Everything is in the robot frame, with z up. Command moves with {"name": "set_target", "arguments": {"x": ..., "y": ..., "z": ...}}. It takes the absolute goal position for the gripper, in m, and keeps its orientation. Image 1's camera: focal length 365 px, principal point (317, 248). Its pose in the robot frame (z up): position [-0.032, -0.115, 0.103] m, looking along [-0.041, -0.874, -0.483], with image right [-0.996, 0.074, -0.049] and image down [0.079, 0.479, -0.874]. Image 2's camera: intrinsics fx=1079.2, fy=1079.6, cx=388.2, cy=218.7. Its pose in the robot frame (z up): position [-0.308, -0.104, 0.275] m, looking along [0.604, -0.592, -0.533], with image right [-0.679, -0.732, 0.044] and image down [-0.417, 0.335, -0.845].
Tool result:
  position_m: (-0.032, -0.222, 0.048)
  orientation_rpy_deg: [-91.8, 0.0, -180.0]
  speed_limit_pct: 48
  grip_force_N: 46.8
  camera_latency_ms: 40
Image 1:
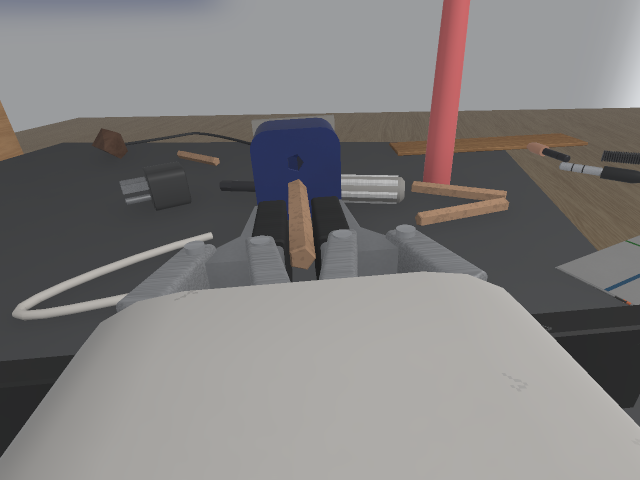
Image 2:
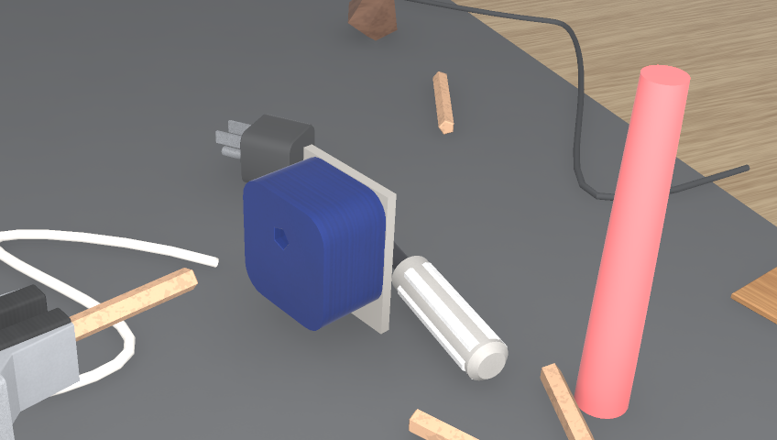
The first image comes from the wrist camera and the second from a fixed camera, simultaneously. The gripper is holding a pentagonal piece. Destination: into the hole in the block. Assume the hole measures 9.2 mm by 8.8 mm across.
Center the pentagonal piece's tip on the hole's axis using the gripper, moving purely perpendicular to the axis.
{"name": "set_target", "arguments": {"x": -0.032, "y": -0.222, "z": 0.048}}
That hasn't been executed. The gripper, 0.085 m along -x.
{"name": "set_target", "arguments": {"x": -0.117, "y": -0.222, "z": 0.048}}
